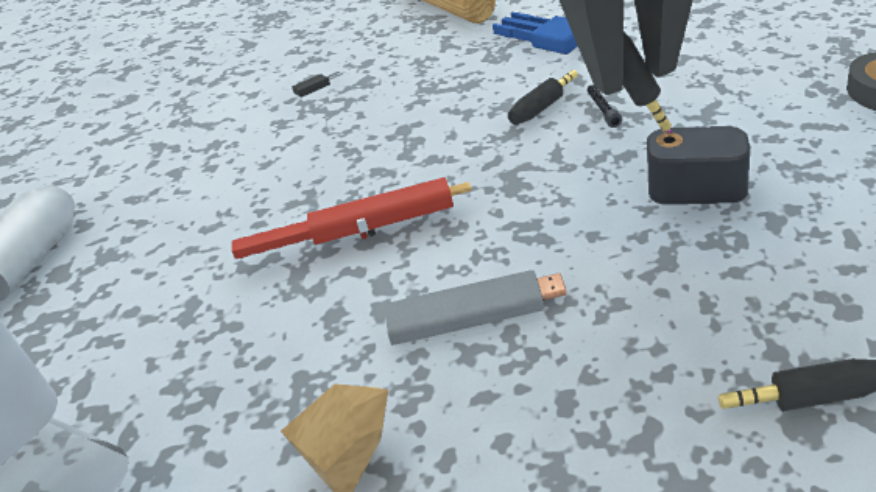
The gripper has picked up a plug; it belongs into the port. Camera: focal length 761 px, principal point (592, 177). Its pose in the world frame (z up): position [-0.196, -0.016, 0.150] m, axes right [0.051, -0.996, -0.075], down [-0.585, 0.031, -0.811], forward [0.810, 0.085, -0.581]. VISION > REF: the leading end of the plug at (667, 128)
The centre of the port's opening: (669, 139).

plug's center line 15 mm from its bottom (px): (645, 93)
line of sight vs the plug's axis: 54.4°
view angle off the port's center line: 57.0°
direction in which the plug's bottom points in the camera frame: [0.48, 0.66, 0.58]
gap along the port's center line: 7.3 mm
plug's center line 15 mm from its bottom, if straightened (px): (666, 85)
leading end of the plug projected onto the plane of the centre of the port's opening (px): (667, 148)
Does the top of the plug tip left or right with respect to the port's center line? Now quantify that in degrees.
23.8° left
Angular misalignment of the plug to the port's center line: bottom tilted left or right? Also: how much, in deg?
23.8° right
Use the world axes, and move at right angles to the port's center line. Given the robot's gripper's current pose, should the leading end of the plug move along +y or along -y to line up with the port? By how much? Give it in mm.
0.8 mm -y
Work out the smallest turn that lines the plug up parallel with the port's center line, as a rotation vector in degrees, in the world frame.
[24, 6, 0]
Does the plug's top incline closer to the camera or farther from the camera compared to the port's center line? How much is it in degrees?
7.4° closer
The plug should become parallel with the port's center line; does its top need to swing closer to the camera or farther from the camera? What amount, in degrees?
7.4° farther
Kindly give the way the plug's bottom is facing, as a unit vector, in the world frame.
[0.11, -0.41, -0.91]
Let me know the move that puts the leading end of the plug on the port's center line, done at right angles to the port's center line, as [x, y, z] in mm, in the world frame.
[4.8, -0.8, 0.0]
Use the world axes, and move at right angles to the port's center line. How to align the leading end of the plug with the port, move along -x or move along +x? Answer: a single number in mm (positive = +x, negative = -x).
4.8
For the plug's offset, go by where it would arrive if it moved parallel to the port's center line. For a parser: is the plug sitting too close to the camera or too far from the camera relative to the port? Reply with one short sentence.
It is too close to the camera.
